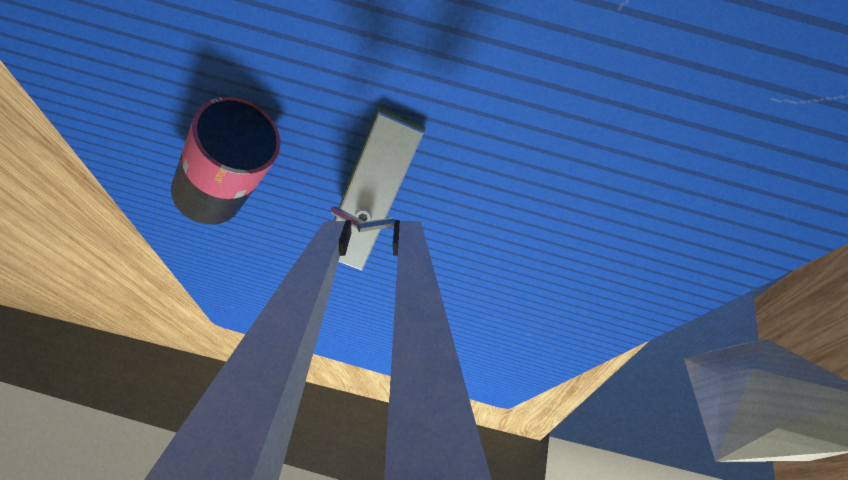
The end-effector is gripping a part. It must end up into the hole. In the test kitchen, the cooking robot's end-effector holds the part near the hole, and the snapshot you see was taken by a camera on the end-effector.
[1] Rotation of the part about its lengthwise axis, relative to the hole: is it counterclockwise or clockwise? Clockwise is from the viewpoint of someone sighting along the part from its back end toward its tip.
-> counterclockwise

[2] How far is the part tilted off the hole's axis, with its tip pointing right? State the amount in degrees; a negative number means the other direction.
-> -22

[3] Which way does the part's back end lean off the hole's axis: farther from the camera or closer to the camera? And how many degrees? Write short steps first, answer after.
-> Tip at [333, 210]
30 mm back along its center line: [363, 226]
If it were straight, that would be at [319, 244]
The difference has a component of 25.0 px closer to the camera
At about 2.82 px/mm, that's 25.0 / 2.82 = 8.9 mm
Its back end leans asin(8.9 / 30) = 17° that way, so its tip points farther from the camera
Answer: 17° closer

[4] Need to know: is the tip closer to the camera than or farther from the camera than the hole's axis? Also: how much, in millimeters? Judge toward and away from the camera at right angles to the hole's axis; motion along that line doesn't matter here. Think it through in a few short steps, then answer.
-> Tip at [333, 210], hole at [362, 217]
Gap along the axis ≈ 3.6 mm
Pushed straight in, it lands at [335, 206]
Its miss has a component of 2.2 px closer to the camera
Scale that way ≈ 2.39 px/mm
Offset = 2.2 / 2.39 = 0.9 mm
Answer: 0.9 mm closer

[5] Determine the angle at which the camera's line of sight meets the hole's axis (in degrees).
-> 23

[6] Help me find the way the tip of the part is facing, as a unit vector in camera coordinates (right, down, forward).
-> [-0.46, -0.22, 0.86]
